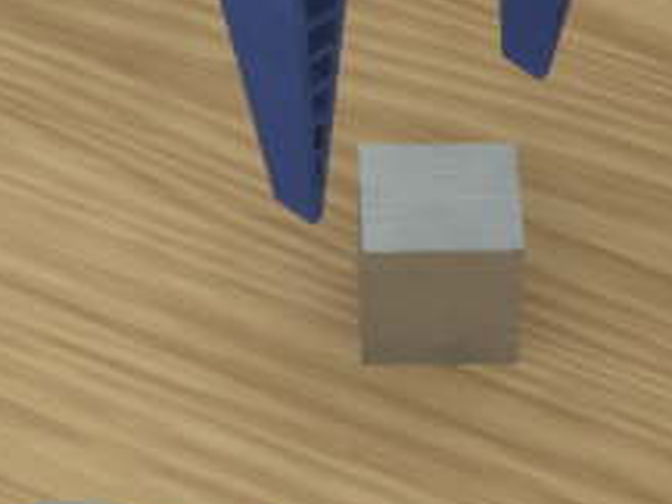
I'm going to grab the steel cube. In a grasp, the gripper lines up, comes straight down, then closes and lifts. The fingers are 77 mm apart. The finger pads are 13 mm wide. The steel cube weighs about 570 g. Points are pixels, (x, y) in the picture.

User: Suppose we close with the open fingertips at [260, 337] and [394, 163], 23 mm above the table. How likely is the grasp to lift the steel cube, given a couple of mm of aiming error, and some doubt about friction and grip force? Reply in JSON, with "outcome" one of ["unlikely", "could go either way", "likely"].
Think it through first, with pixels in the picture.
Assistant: Way in: clear.
The fingers overlap it by 19 mm from their tips.
They meet a corner or a slope.
That's too steep for friction to hold.
Answer: {"outcome": "unlikely"}
